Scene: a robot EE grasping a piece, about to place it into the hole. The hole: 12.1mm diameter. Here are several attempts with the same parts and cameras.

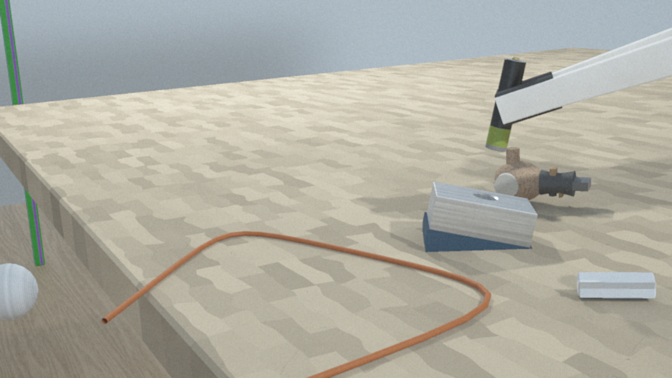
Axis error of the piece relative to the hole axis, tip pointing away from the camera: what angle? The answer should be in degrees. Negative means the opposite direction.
0

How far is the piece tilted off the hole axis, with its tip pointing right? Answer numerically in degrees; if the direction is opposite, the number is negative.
0

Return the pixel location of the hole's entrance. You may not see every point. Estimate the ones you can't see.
(485, 196)

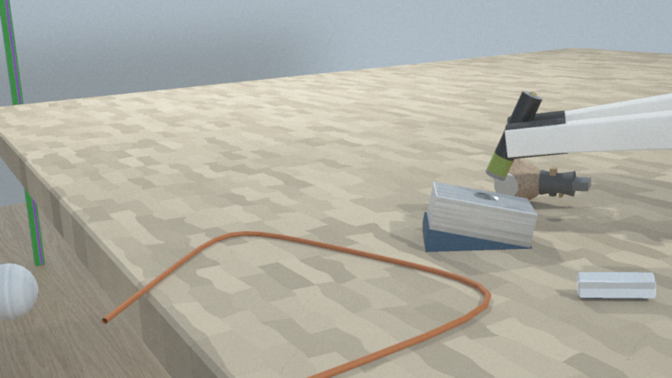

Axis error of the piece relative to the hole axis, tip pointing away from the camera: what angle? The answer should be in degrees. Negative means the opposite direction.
3

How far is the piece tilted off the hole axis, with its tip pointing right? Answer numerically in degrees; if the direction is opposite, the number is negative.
-12

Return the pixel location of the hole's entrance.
(485, 196)

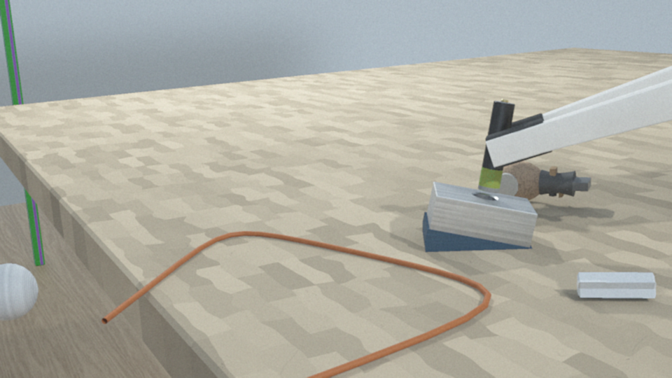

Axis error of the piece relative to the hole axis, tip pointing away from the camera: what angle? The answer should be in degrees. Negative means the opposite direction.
-4

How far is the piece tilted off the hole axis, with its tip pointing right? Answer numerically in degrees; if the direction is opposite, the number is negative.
2

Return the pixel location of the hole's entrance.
(485, 196)

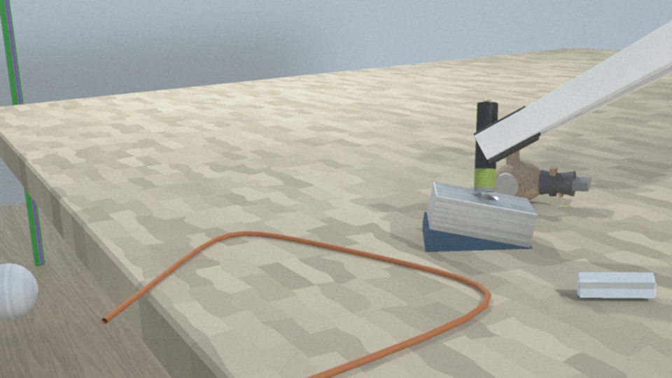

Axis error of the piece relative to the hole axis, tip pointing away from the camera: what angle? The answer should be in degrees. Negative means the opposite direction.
-14

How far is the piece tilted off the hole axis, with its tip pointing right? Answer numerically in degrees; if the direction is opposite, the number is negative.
10

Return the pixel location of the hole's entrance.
(485, 196)

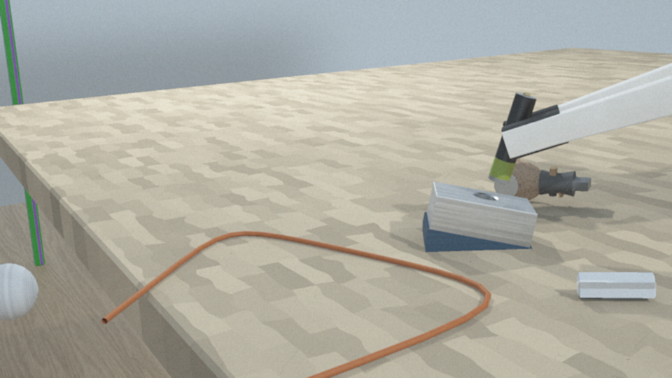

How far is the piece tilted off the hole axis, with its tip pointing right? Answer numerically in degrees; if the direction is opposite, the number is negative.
-5

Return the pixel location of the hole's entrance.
(485, 196)

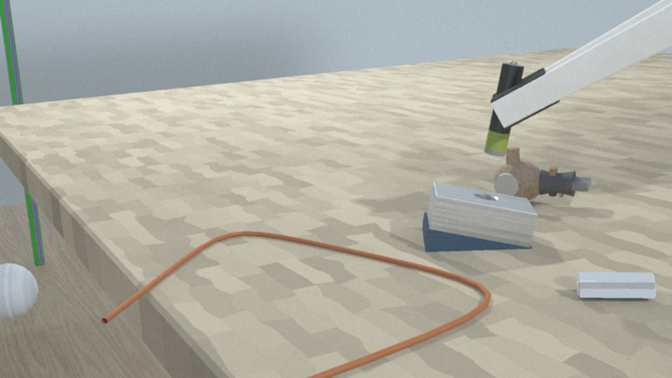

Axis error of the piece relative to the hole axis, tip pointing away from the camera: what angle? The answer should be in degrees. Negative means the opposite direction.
1

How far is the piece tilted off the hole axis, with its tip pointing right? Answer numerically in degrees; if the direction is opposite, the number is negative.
1

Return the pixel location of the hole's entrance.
(485, 196)
